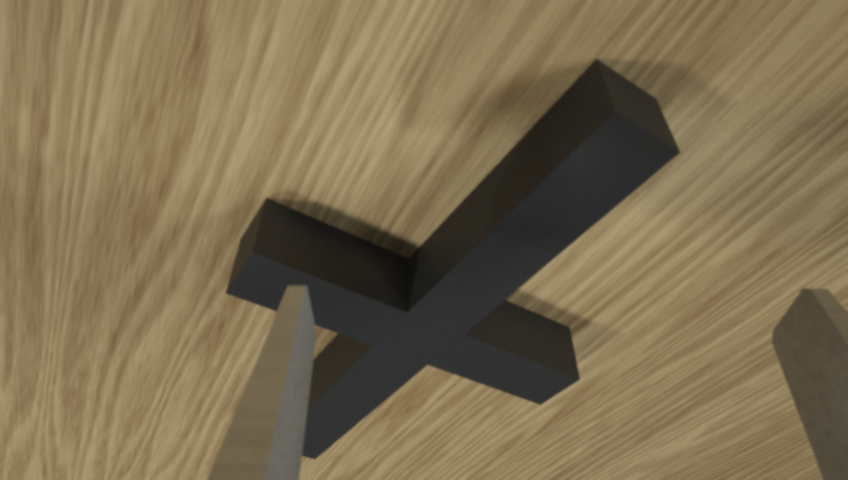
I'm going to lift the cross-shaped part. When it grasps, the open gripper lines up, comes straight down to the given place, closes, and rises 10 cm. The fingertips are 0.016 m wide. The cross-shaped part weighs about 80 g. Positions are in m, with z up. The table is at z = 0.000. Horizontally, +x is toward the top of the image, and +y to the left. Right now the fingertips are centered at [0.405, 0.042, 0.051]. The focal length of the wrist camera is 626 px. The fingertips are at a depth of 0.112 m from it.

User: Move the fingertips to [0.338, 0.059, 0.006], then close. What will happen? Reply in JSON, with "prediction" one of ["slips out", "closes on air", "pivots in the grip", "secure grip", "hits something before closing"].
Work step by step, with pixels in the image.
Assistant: Open fingertips: [301, 327] and [579, 328]
Their height above the table: 0.006 m
Way in: clear.
The fingers overlap it by 0.013 m from their tips.
Width at the pads: 0.073 m
Once gripped, the pads press on it about 15° from head-on.
Weight: about 80 g
Center of mass: [418, 312], 0.017 m horizontally from the middle of where it's gripped
The pads can hold that.
Answer: {"prediction": "secure grip"}
